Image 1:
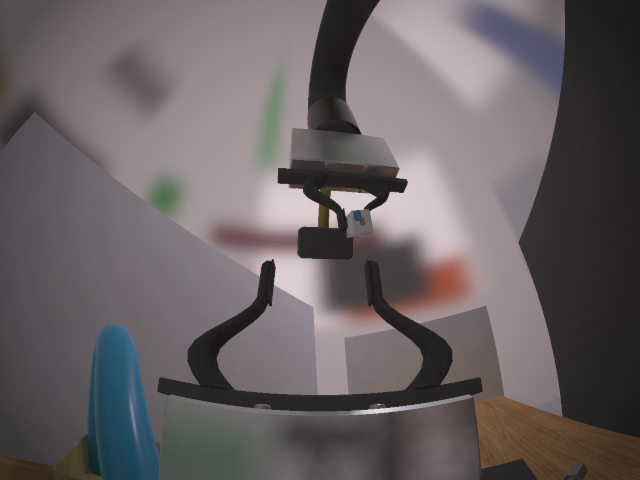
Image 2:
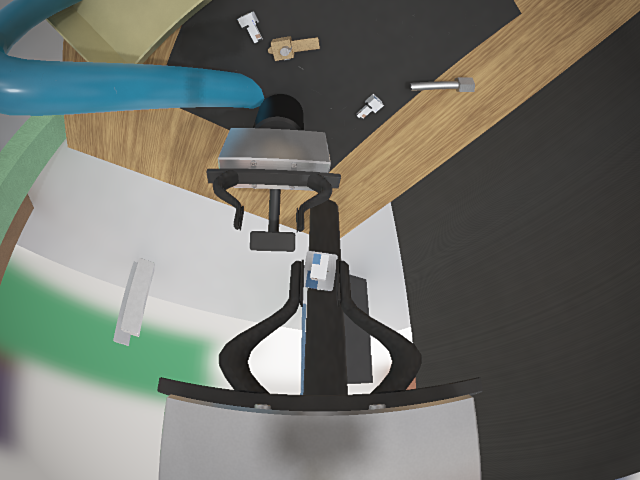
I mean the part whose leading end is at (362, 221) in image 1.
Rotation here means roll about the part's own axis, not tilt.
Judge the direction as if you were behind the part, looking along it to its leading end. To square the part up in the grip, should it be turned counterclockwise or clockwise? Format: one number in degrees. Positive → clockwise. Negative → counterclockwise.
-8

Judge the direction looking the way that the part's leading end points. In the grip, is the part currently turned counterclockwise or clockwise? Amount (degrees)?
8 degrees clockwise
